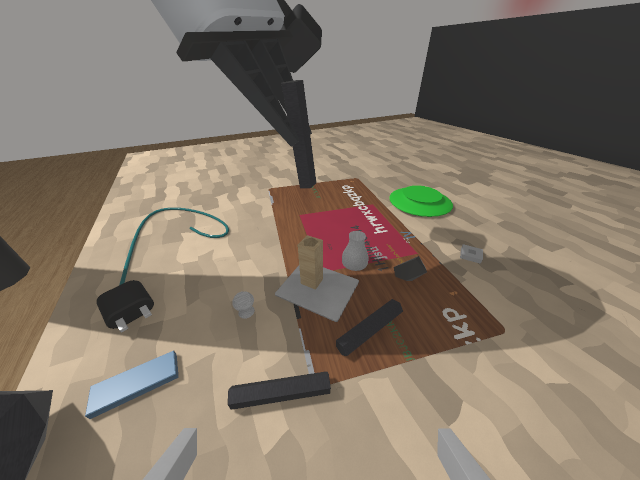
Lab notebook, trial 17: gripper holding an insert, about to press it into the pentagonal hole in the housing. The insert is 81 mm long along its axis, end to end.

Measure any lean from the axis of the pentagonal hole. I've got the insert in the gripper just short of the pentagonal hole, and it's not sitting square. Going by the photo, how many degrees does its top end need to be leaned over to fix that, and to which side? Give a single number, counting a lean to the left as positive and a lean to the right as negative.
-6°
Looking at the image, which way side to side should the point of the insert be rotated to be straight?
Left
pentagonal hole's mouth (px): [310, 242]
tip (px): [307, 185]
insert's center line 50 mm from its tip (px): [298, 127]
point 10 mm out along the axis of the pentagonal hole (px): [310, 234]
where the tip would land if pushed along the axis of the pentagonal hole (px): [309, 242]
